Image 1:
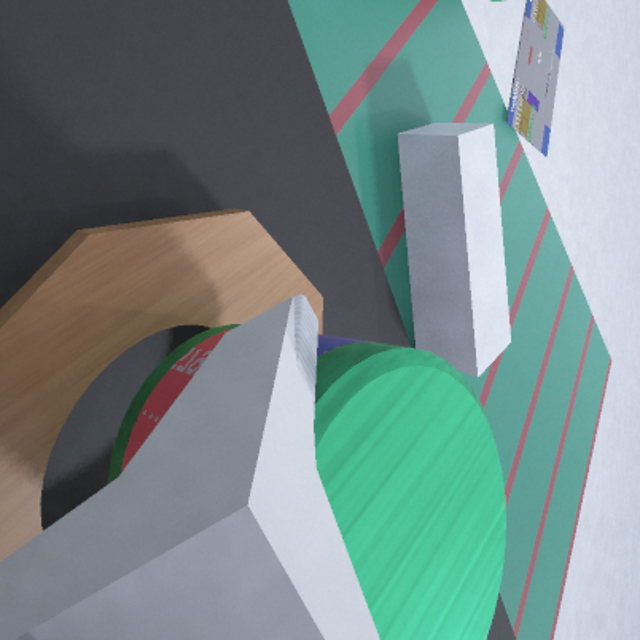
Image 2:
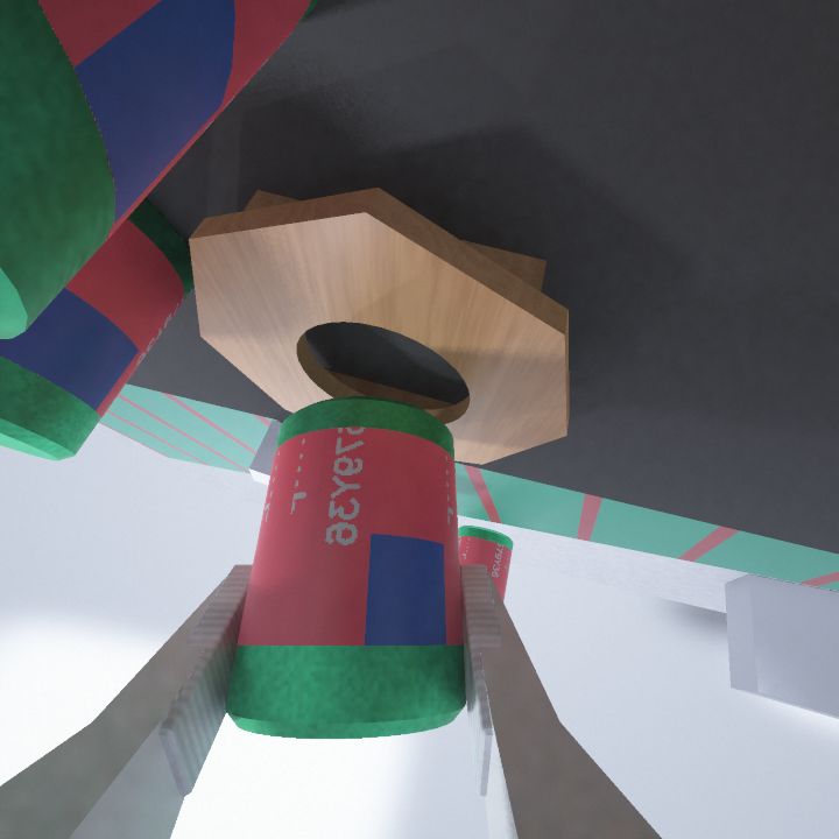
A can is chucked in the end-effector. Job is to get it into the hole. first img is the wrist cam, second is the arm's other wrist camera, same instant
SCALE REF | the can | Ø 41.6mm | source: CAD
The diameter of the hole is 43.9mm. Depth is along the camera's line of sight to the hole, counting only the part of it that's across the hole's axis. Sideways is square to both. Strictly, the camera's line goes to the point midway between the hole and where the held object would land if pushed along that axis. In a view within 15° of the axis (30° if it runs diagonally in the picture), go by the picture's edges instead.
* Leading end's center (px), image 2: [368, 437]
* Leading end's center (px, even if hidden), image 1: [219, 439]
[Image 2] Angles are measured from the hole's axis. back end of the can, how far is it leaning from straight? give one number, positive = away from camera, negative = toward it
-7.2°
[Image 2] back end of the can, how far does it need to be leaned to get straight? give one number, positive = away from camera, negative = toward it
+7.2°
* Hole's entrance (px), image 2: [382, 383]
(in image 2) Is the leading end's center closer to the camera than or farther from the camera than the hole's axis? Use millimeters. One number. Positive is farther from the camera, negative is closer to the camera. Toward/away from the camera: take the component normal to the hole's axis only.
+5.7
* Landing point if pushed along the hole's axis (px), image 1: [185, 417]
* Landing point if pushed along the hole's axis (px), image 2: [384, 395]
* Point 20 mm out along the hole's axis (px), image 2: [355, 457]
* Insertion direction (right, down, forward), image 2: [0.27, -0.87, 0.42]
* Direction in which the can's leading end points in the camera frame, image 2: [0.00, -0.87, 0.49]
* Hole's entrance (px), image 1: [161, 440]
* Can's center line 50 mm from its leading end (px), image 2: [351, 680]
